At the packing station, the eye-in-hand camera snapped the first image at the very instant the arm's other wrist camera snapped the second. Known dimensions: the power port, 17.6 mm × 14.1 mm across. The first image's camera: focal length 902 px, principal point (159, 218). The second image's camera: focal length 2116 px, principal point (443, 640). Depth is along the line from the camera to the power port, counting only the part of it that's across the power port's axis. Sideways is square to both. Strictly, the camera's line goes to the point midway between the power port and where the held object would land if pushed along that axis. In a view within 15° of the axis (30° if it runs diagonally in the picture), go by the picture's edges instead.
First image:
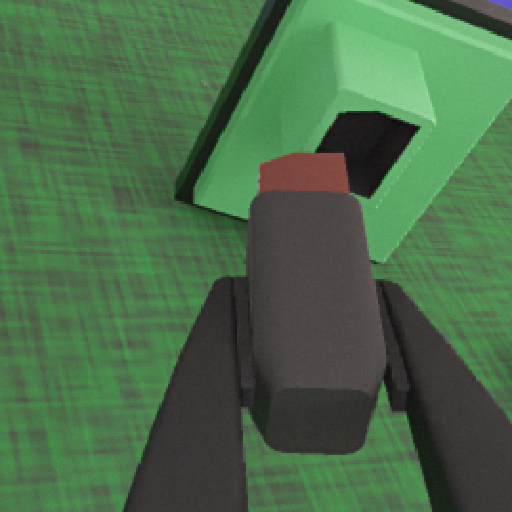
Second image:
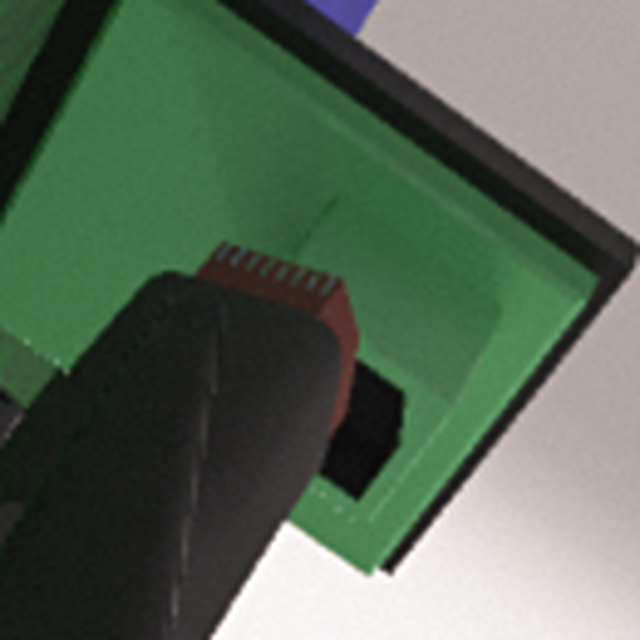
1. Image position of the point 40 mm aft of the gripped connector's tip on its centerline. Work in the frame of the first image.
(314, 374)
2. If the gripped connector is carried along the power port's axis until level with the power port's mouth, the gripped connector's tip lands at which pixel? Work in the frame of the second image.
(289, 300)
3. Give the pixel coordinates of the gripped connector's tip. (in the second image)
(272, 323)
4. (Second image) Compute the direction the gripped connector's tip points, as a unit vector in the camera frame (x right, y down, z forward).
[0.25, -0.55, 0.80]
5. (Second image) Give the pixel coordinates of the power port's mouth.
(320, 405)
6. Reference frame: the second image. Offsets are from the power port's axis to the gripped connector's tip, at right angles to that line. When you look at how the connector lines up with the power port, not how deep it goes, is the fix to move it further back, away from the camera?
Yes
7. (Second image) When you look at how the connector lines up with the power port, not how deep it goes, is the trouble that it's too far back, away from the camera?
No
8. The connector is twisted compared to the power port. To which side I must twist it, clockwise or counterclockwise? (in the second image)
Clockwise
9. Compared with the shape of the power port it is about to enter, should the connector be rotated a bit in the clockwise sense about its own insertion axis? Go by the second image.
Yes
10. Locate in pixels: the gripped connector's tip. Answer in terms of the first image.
(297, 191)
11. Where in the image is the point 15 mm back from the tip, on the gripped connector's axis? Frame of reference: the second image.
(219, 395)
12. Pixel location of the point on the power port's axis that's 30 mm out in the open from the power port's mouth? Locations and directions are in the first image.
(379, 275)
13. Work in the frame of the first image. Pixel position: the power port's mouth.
(358, 151)
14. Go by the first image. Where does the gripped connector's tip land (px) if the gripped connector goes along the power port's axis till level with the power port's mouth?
(295, 172)
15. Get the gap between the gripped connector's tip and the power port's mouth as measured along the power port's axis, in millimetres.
5.2 mm
